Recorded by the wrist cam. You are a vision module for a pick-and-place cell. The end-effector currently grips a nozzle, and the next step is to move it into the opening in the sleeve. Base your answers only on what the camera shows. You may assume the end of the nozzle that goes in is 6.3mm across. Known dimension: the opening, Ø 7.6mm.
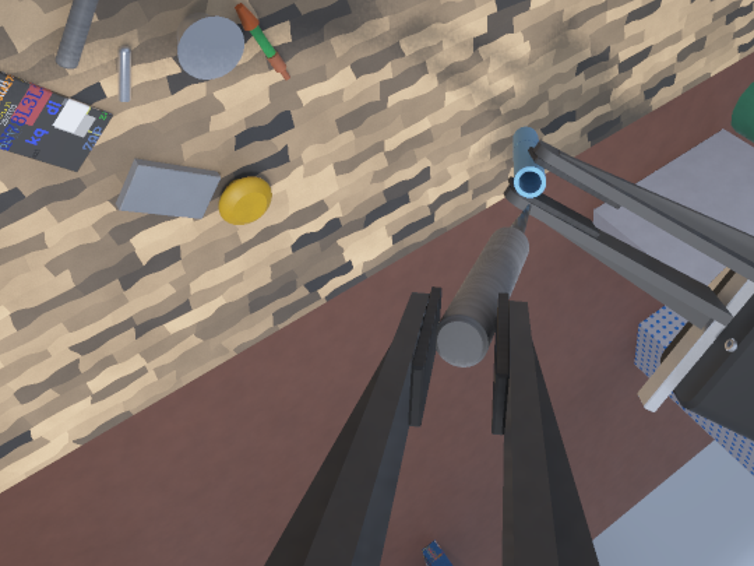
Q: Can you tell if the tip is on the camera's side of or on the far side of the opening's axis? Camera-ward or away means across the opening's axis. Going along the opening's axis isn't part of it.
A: far side
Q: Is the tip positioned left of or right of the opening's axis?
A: left
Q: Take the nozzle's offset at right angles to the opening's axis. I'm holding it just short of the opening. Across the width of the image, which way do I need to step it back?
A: To the right.
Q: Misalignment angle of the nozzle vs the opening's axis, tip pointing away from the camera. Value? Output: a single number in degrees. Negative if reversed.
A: 2
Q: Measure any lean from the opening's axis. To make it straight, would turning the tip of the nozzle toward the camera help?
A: Yes
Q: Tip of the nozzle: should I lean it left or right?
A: Left.
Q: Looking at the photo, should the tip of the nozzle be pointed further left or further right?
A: It should be pointed further left.
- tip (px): x=529, y=205
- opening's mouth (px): x=530, y=182
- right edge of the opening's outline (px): x=541, y=181
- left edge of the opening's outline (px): x=518, y=183
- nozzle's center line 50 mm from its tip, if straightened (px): x=534, y=259
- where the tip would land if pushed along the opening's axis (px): x=529, y=201
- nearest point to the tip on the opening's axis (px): x=530, y=186
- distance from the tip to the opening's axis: 6.4 mm
